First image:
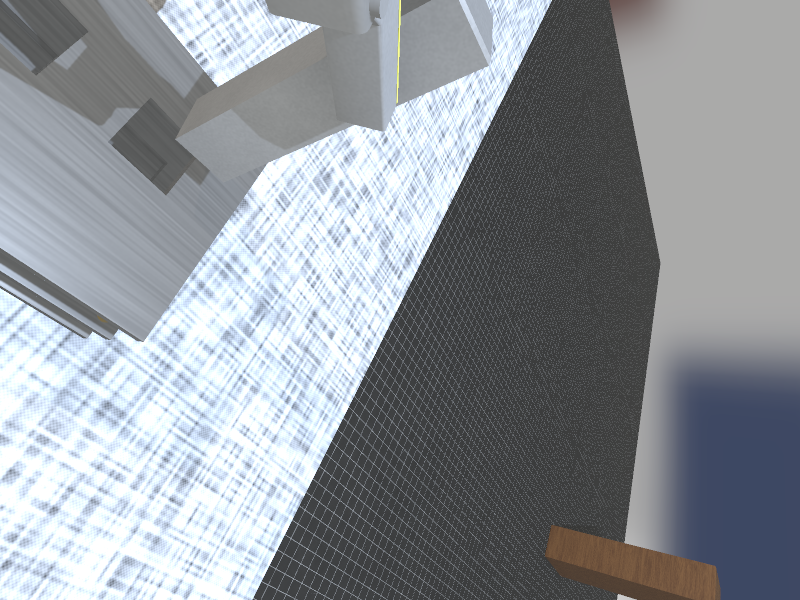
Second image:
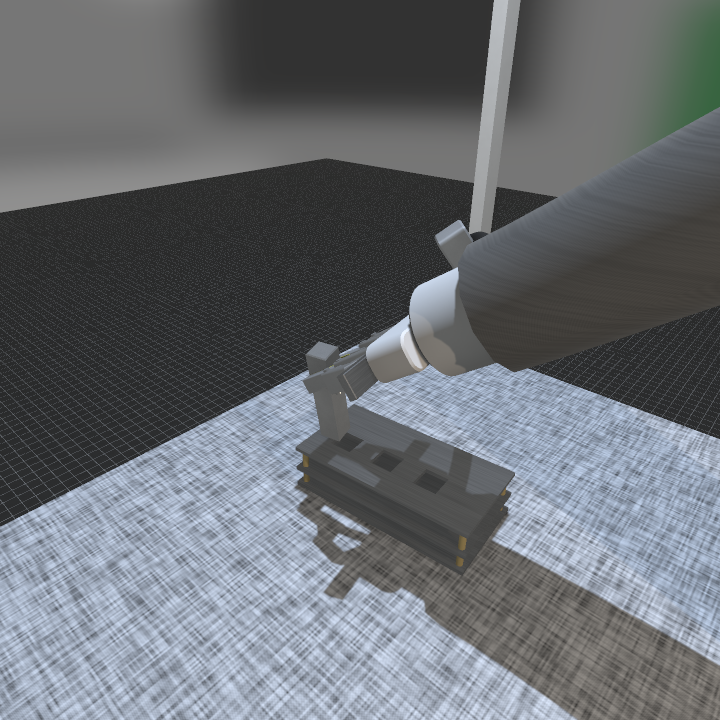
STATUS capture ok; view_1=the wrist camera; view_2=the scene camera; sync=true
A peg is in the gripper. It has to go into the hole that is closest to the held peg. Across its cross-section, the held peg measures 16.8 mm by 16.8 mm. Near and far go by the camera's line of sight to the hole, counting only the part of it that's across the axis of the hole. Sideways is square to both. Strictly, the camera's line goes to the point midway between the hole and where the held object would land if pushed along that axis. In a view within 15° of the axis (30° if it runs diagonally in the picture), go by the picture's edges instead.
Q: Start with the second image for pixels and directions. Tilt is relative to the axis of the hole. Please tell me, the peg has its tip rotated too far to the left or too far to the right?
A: Too far to the right.
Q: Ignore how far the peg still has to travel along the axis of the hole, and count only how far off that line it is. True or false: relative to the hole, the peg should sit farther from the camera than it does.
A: True
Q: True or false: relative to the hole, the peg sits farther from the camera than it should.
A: False
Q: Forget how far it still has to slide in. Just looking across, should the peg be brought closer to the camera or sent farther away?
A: farther away
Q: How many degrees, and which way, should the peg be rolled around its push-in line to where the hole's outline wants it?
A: 6° clockwise.
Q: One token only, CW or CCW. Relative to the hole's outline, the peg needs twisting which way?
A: CW
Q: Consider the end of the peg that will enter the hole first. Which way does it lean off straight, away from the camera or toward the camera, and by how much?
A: Away from the camera, 9°
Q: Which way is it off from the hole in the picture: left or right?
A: Left
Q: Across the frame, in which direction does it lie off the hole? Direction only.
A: left
